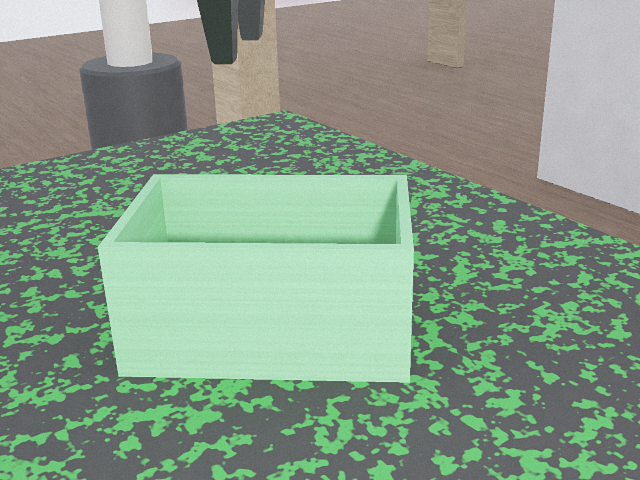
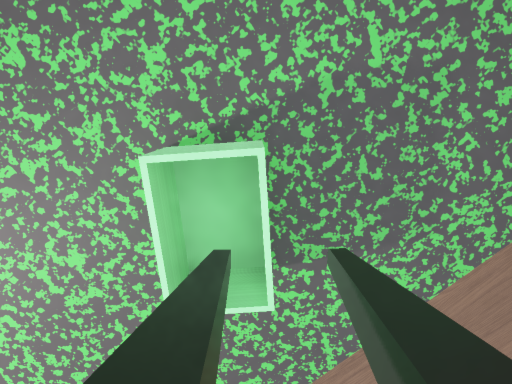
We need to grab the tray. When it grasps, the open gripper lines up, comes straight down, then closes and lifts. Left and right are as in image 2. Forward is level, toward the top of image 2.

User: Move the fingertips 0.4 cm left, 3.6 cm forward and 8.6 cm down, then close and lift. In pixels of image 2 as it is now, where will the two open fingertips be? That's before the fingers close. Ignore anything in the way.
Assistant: (234, 147) and (293, 147)

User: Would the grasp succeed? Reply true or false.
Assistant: false
